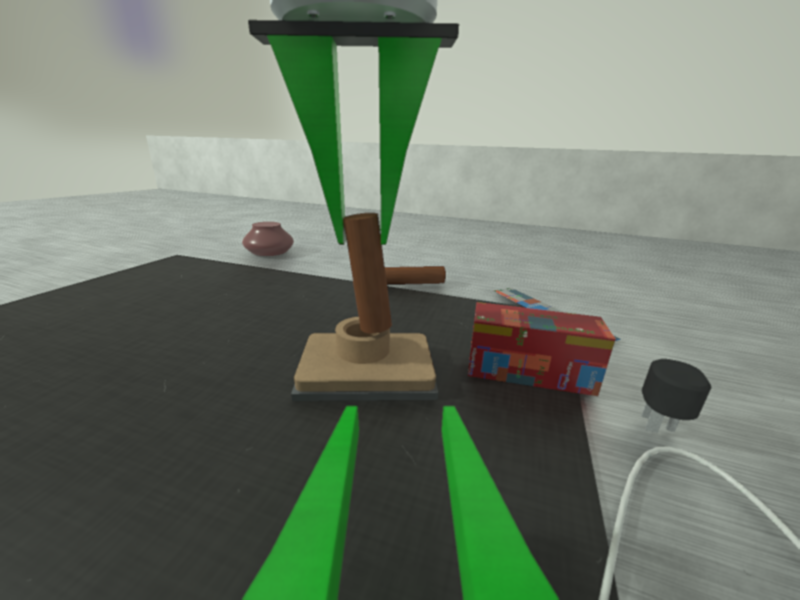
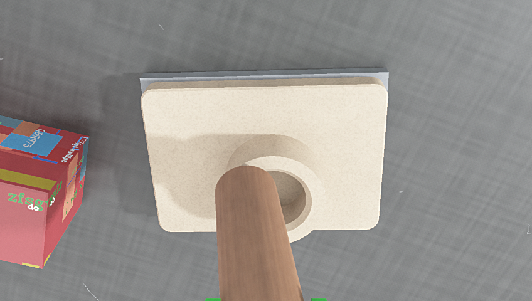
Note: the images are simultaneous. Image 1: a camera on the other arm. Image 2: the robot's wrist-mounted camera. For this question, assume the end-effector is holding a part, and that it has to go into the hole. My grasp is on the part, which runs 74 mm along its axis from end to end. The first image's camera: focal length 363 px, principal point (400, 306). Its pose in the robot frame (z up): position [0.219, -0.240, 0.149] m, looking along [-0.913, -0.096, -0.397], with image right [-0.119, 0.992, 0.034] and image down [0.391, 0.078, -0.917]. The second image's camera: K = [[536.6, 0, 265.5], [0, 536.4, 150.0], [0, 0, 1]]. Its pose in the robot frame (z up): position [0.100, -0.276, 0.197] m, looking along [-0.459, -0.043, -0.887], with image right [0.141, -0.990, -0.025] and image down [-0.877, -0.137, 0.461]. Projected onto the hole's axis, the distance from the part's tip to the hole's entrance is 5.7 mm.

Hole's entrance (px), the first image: (363, 328)
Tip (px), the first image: (376, 325)
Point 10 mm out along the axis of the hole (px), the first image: (363, 315)
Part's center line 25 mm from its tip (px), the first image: (371, 292)
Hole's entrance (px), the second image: (273, 202)
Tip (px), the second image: (245, 192)
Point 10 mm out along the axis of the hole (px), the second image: (272, 218)
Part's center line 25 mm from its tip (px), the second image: (251, 235)
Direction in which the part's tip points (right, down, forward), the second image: [-0.11, -0.46, 0.88]
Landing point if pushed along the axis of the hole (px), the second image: (246, 184)
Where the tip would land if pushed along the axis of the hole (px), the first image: (376, 333)
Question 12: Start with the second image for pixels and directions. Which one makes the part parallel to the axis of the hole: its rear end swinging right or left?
Left
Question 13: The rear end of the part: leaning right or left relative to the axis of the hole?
Right
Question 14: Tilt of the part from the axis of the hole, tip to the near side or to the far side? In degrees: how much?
1° to the far side
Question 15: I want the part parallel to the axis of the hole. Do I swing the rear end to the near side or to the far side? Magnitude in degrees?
1° to the far side
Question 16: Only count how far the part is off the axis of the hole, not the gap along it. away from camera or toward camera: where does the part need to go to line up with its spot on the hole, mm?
away from camera, 7.1 mm
